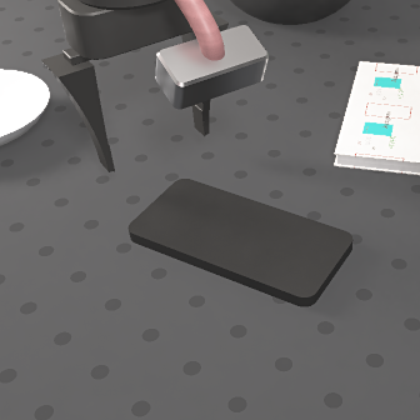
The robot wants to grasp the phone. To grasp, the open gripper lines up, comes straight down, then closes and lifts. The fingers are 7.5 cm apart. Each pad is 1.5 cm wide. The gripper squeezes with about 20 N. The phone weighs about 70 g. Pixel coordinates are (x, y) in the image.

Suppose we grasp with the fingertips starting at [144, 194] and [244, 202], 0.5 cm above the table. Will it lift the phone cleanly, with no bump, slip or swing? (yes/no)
no
